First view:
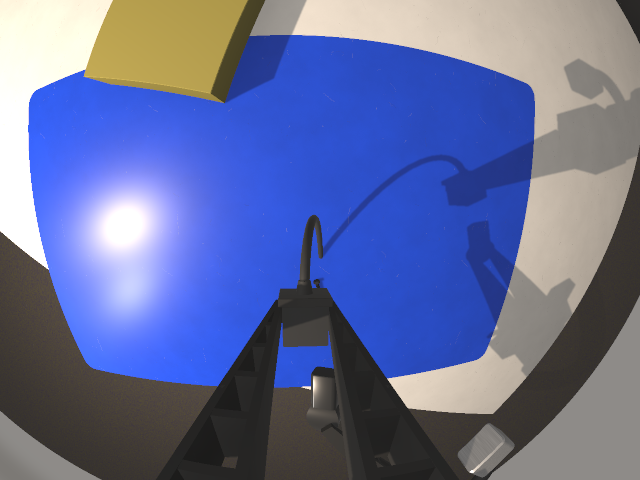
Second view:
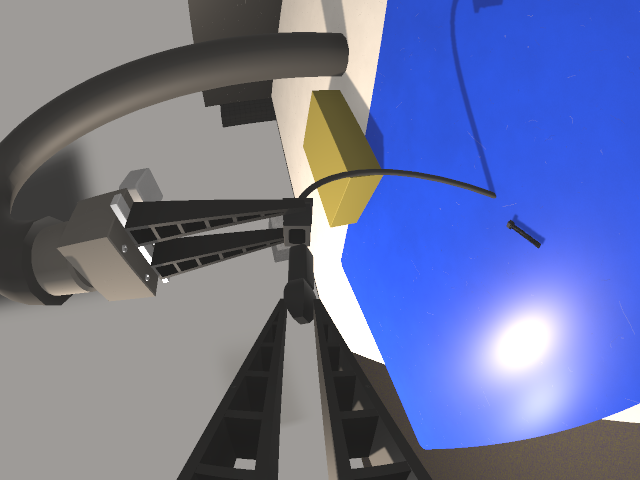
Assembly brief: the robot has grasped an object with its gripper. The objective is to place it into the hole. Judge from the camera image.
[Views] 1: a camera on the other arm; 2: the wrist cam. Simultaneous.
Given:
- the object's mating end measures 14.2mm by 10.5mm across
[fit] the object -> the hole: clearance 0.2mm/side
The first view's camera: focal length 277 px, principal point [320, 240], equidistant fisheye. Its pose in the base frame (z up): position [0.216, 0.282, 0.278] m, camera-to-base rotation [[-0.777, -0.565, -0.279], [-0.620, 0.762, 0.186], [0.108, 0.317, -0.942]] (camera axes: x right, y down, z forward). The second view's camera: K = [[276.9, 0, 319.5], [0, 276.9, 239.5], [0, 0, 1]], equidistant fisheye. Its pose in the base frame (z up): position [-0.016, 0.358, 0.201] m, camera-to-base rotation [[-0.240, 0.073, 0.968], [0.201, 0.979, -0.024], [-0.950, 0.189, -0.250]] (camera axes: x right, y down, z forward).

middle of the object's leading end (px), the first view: [325, 371]
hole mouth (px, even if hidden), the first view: [304, 339]
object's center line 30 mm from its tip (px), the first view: [324, 414]
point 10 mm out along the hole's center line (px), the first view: [305, 357]
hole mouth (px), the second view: [297, 236]
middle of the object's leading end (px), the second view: [301, 252]
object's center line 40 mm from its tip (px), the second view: [301, 317]
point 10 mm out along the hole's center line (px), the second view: [296, 248]
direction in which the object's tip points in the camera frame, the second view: [-0.04, -0.77, 0.64]
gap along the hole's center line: 21 mm
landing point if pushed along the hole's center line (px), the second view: [301, 225]
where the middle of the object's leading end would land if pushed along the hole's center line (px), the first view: [326, 336]

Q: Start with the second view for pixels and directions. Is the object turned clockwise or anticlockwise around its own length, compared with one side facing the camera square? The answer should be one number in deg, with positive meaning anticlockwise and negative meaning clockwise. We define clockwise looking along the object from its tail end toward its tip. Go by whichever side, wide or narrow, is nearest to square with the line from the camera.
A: 23

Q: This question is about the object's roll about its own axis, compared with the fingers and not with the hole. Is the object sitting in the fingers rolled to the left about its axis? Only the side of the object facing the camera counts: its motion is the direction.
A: yes

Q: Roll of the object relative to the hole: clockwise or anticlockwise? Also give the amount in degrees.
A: anticlockwise, 23 degrees

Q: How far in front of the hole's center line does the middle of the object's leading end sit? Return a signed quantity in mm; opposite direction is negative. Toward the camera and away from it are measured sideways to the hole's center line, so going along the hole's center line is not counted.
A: 11

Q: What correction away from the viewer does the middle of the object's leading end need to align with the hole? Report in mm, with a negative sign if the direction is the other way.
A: 11
